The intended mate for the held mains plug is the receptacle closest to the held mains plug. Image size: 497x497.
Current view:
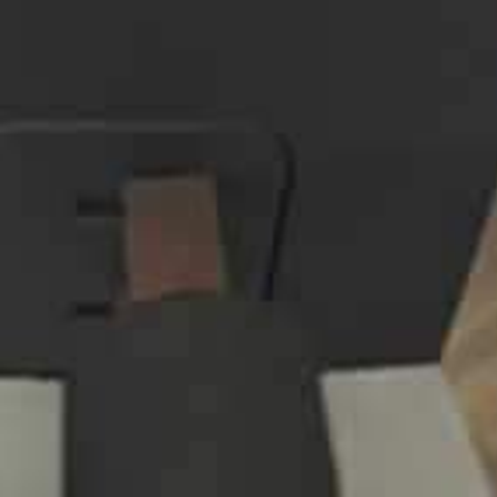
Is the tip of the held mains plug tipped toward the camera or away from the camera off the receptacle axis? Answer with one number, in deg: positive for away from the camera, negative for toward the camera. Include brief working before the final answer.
Tip at [161, 236]
20 mm back along its center line: [180, 453]
If it were straight, that would be at [175, 450]
The difference has a component of 2.9 px away from the camera
At about 7.79 px/mm, that's 2.9 / 7.79 = 0.4 mm
Its back end leans asin(0.4 / 20) = 1° that way, so its tip points toward the camera
Final answer: -1
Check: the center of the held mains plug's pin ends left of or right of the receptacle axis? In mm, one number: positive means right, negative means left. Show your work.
Tip at [161, 236], receptacle at [118, 264]
Gap along the axis ≈ 0.3 mm
Pushed straight in, it lands at [161, 234]
Its miss has a component of 44.2 px right
Scale that way ≈ 12.95 px/mm
Offset = 44.2 / 12.95 = 3.4 mm
Final answer: 3.4
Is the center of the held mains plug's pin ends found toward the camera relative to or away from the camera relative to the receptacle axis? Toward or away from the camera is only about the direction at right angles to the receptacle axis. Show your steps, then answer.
Tip at [161, 236], receptacle at [118, 264]
Gap along the axis ≈ 0.3 mm
Pushed straight in, it lands at [161, 234]
Its miss has a component of 27.7 px toward the camera
Scale that way ≈ 8.32 px/mm
Offset = 27.7 / 8.32 = 3.3 mm
Final answer: Toward
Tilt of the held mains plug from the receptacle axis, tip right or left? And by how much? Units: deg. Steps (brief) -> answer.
Tip at [161, 236]
20 mm back along its center line: [180, 453]
If it were straight, that would be at [175, 450]
The difference has a component of 4.2 px right
At about 15.23 px/mm, that's 4.2 / 15.23 = 0.3 mm
Its back end leans asin(0.3 / 20) = 1° that way, so its tip points left
Final answer: Left, 1°
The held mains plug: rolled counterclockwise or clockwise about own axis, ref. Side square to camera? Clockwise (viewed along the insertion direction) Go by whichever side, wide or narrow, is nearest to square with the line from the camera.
Clockwise
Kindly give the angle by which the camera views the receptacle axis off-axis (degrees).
49°
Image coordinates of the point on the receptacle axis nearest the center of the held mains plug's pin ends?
[119, 267]
